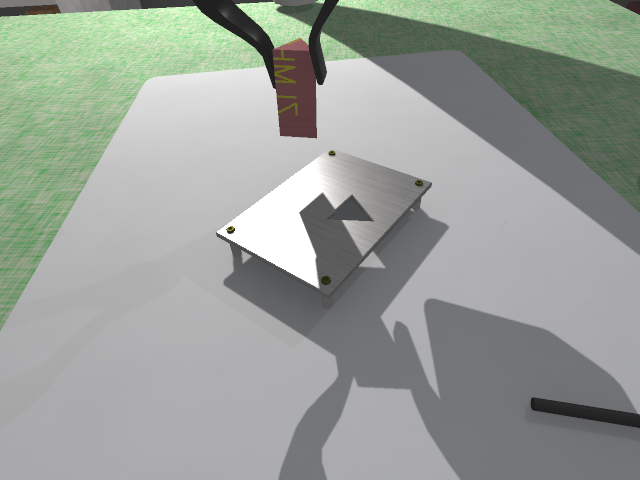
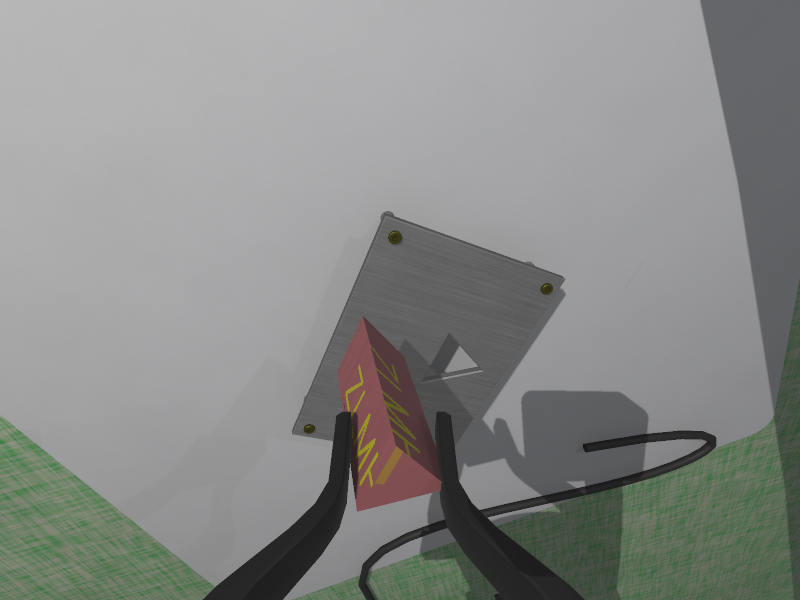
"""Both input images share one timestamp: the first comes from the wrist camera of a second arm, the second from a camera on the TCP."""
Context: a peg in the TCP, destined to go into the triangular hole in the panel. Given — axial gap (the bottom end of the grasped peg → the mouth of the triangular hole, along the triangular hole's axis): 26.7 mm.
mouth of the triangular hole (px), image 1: x=350, y=211
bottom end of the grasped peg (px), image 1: x=300, y=131
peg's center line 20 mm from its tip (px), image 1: x=298, y=97
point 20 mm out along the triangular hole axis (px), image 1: x=350, y=179
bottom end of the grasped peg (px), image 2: x=368, y=348
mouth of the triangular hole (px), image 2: x=451, y=363
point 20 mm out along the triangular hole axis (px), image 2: x=466, y=399
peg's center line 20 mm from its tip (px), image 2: x=380, y=396
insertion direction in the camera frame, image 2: [-0.15, -0.51, 0.85]
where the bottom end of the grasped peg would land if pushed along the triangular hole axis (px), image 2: x=360, y=301
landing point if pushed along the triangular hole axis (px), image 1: x=304, y=172
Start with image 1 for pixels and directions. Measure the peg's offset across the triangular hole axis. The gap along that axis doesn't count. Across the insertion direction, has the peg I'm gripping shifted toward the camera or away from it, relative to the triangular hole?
It has shifted away from the camera.
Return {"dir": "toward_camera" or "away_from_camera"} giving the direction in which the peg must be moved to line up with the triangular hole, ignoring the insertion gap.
{"dir": "toward_camera"}
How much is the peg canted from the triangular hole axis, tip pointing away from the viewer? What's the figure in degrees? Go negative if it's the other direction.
+1.3
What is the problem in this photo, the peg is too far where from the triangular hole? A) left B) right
A
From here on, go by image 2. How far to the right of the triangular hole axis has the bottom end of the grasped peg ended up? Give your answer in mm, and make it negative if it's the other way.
-25
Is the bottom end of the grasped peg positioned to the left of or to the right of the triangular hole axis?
left
